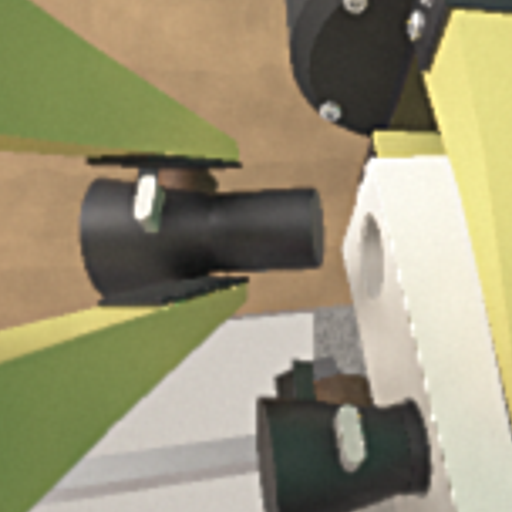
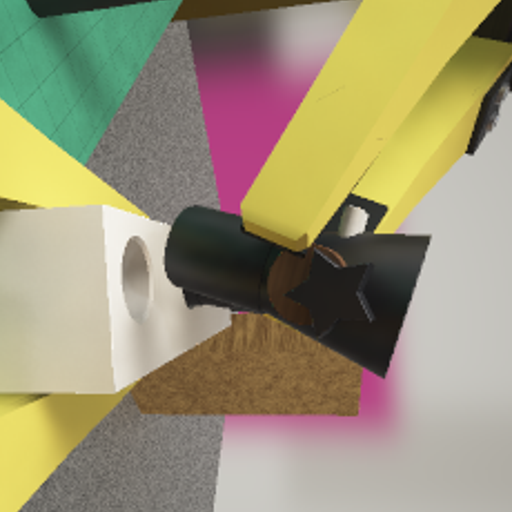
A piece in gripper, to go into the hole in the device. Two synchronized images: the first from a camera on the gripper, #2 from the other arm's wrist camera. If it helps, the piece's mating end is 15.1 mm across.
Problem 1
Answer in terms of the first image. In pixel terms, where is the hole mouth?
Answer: (371, 256)

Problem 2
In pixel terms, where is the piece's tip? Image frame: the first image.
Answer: (318, 228)

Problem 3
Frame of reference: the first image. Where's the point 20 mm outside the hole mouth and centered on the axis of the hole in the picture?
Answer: (266, 263)

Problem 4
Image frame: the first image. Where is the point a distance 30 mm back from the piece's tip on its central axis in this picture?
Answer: (158, 236)

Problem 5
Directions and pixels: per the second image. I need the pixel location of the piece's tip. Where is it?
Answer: (185, 246)

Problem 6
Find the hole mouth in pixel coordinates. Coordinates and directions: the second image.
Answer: (139, 280)

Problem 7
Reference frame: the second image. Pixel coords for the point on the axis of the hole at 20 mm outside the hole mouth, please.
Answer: (241, 276)

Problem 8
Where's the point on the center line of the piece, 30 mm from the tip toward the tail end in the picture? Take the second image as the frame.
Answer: (347, 291)

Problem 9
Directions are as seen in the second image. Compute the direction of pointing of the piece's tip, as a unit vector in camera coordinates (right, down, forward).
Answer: [-0.90, -0.30, 0.32]

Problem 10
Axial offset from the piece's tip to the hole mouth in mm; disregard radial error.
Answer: 10.5 mm

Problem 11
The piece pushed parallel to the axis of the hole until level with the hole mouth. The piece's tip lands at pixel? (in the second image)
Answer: (130, 248)

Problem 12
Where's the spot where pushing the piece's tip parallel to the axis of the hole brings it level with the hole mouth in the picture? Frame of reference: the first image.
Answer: (373, 225)

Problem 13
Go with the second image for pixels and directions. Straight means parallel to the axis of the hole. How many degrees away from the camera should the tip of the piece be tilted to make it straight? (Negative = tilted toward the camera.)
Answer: -12.3°

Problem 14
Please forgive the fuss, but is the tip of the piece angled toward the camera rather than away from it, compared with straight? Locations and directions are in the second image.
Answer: No

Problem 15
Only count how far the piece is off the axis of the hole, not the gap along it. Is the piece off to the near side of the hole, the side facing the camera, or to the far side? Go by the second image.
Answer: near

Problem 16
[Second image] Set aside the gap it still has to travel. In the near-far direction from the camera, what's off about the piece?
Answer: It's too near the camera.

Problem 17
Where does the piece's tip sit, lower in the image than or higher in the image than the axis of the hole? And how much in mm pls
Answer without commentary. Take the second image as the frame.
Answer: Higher, 5.9 mm

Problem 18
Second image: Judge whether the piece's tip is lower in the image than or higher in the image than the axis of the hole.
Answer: Higher

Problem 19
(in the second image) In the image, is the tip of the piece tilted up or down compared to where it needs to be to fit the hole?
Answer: up

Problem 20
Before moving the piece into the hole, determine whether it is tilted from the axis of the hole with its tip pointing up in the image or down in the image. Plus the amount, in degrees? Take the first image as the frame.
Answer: Down, 0.6 deg
